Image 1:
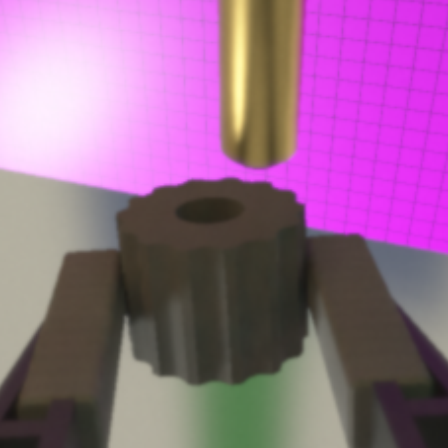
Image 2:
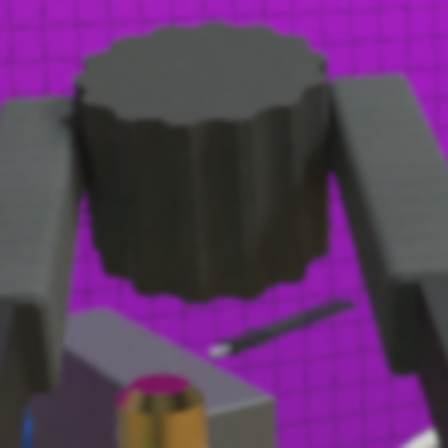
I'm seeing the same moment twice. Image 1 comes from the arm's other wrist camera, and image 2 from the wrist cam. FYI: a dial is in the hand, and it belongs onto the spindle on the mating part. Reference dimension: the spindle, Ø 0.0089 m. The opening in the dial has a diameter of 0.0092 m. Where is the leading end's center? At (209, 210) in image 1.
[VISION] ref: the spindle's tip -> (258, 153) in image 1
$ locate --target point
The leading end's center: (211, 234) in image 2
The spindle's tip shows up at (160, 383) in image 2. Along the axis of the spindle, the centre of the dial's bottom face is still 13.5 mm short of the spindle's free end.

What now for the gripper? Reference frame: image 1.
Tilt the dial's rear end 3 deg left and 19 deg farther from the camera, pivoting on its leading end. Move the dial 0.0060 m right and 0.0055 m closer to the camera. Then push it straight on.
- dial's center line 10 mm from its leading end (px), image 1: (214, 278)
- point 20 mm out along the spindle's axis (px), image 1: (255, 274)
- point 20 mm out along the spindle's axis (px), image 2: (152, 183)
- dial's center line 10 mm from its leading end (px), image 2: (205, 149)
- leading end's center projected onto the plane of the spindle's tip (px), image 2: (215, 362)
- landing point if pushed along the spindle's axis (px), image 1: (207, 126)
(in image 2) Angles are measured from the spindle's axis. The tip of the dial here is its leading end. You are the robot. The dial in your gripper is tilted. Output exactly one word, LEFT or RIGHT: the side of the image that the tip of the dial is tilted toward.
RIGHT
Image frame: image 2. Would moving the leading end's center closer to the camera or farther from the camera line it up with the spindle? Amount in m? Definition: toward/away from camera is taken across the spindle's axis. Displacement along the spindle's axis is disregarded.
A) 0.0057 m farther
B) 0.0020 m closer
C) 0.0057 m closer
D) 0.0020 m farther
C
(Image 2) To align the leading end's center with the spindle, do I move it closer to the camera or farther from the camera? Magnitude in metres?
0.0057 m closer
